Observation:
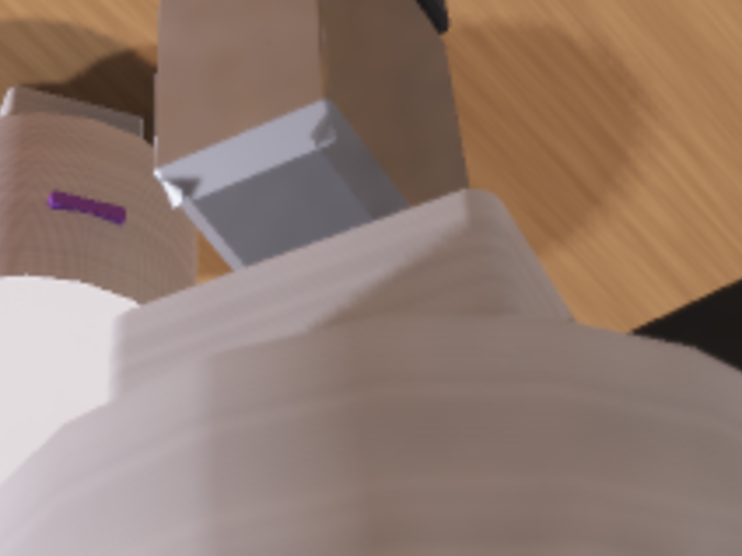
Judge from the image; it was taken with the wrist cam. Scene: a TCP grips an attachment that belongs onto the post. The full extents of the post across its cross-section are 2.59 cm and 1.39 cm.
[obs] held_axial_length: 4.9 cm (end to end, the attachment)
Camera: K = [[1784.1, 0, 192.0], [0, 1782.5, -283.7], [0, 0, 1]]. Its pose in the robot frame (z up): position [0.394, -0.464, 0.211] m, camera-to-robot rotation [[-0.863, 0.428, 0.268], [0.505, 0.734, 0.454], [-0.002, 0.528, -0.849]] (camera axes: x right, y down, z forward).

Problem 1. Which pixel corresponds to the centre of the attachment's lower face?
[419, 429]
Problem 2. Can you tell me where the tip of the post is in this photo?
[330, 270]
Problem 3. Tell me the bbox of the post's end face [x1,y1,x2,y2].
[163, 128, 486, 397]
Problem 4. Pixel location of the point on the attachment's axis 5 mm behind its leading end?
[428, 501]
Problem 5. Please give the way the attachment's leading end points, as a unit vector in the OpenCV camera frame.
[0.00, -0.53, 0.85]
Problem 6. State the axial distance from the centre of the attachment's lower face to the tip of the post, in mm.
15 mm
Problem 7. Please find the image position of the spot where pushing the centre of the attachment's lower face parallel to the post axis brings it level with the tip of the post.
[396, 242]
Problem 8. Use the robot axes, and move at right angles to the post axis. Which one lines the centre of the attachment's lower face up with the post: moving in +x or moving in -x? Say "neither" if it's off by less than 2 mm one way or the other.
+x
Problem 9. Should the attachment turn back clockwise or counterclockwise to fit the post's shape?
counterclockwise
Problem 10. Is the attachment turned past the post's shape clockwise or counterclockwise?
clockwise
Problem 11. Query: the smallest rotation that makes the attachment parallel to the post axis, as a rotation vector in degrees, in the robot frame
[0, 0, 0]
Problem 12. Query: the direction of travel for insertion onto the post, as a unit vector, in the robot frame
[0.00, 0.00, -1.00]
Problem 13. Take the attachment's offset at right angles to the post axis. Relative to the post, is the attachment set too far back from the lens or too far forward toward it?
Too far forward toward the lens, 2 mm.
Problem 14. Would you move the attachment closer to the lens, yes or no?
No
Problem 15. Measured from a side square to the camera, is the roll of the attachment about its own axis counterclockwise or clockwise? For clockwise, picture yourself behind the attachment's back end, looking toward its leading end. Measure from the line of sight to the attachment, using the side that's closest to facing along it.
Counterclockwise
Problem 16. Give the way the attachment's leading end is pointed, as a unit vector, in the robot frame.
[0.00, 0.00, -1.00]
